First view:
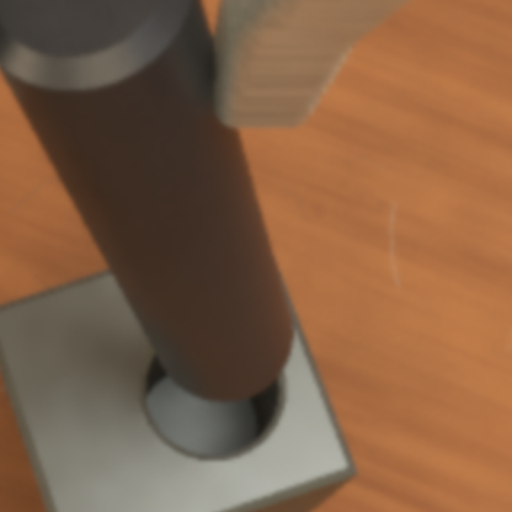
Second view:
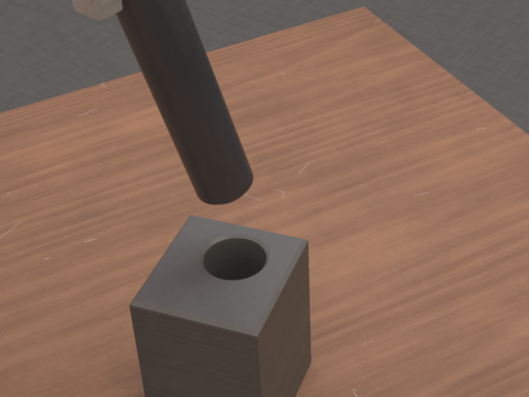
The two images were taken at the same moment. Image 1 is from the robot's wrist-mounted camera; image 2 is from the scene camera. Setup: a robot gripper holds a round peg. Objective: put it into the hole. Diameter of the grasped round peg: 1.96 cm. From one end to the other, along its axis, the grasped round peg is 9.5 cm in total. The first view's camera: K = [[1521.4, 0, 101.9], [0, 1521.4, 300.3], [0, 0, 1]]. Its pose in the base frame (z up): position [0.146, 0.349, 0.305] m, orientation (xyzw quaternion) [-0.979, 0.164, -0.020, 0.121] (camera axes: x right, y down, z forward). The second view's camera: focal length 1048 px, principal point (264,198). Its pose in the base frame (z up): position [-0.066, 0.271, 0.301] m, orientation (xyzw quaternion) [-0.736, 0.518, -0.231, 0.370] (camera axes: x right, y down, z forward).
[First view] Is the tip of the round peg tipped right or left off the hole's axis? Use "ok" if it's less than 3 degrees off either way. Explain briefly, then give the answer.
Tip at (226,341)
50 mm back along its center line: (166,194)
If it were straight, that would be at (262,243)
The difference has a component of 93.7 px left
At about 8.91 px/mm, that's 93.7 / 8.91 = 10.5 mm
Its upper end leans asin(10.5 / 50) = 12° that way, so its tip points right
So: right

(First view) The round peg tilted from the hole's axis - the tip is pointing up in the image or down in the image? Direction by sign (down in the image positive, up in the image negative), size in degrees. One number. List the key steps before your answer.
Tip at (226,341)
50 mm back along its center line: (166,194)
If it were straight, that would be at (262,243)
The difference has a component of 52.3 px up in the image
At about 8.53 px/mm, that's 52.3 / 8.53 = 6.1 mm
Its upper end leans asin(6.1 / 50) = 7° that way, so its tip points down in the image
So: 7

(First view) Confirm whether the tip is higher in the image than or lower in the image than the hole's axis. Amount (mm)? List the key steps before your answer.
Tip at (226,341), hole at (212,387)
Gap along the axis ≈ 29.2 mm
Pushed straight in, it lands at (212,380)
Its miss has a component of 7.1 px up in the image
Scale that way ≈ 6.08 px/mm
Offset = 7.1 / 6.08 = 1.2 mm
So: higher, 1.2 mm

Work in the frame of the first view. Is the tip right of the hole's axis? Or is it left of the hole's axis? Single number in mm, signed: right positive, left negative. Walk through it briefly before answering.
Tip at (226,341), hole at (212,387)
Gap along the axis ≈ 29.2 mm
Pushed straight in, it lands at (212,380)
Its miss has a component of 0.0 px left
Scale that way ≈ 6.19 px/mm
Offset = 0.0 / 6.19 = 0.0 mm
So: 0.0

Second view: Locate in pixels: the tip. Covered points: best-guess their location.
(226,187)

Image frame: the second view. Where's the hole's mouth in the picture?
(234,256)

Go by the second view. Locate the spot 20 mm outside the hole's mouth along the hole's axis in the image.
(230,211)

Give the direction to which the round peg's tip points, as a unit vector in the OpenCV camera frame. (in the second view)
[0.27, 0.70, 0.66]

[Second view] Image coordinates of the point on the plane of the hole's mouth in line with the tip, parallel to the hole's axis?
(232,255)

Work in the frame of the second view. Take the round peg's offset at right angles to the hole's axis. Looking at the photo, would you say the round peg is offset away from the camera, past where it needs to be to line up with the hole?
Yes

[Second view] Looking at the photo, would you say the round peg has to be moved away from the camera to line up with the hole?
No

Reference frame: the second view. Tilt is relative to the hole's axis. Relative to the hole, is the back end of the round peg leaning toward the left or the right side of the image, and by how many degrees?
Toward the left side, 14 degrees

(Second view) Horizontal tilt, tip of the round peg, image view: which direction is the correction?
Left
